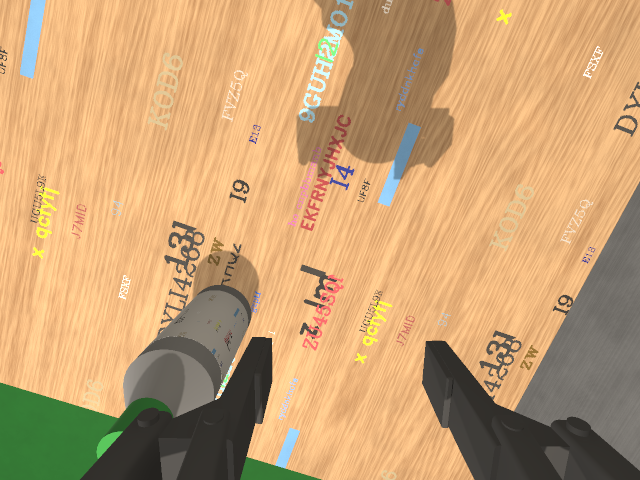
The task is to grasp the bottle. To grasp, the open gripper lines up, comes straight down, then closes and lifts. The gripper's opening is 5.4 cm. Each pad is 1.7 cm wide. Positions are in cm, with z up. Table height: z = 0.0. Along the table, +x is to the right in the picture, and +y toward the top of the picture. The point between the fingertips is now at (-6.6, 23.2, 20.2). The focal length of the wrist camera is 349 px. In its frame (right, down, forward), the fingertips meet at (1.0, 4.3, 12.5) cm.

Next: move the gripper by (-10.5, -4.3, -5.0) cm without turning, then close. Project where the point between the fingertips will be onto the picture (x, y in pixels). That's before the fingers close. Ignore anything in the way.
(141, 381)

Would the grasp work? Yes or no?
No
